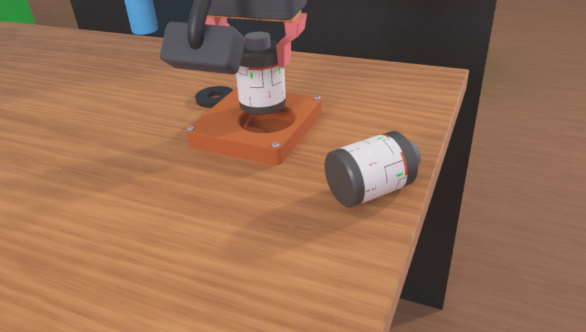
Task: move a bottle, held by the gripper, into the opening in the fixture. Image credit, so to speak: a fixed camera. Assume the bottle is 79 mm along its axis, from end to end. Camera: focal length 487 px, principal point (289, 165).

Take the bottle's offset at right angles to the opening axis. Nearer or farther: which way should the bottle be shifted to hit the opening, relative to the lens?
Nearer

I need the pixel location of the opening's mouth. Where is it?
(267, 118)

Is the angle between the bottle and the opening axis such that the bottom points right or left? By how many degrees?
left, 1°

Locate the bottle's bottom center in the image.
(262, 105)

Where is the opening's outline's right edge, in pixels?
(294, 115)

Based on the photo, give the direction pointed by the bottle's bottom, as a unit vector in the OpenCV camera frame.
[0.05, 0.85, 0.53]

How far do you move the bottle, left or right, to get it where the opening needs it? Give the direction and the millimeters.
3.3 mm right

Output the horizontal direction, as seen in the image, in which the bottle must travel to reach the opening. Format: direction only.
right

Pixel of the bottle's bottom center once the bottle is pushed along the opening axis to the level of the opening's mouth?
(263, 111)

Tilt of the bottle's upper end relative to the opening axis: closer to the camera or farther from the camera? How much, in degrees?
farther, 2°

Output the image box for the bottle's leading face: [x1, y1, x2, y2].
[241, 96, 284, 114]

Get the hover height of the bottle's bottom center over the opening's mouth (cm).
0.77 cm
